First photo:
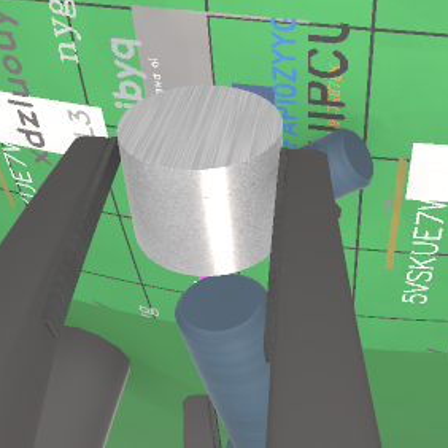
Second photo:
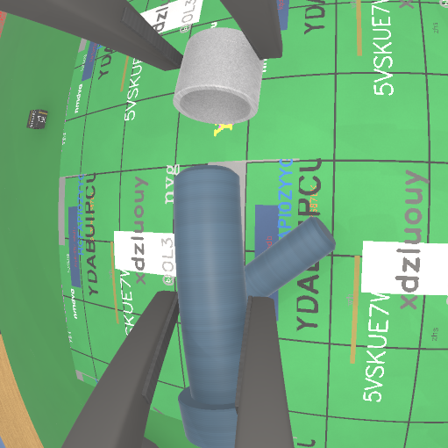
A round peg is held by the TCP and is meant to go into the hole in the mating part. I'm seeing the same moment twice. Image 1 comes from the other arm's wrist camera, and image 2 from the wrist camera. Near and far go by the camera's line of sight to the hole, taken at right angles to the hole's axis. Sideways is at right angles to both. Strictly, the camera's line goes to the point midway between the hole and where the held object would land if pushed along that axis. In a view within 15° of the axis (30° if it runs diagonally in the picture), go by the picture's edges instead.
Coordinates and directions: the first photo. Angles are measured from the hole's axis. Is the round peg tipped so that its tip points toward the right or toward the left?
Its tip points toward the left.
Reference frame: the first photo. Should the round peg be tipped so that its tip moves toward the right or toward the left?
Its tip should move toward the right.
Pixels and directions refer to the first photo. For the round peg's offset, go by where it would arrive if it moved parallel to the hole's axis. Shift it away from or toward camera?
Toward
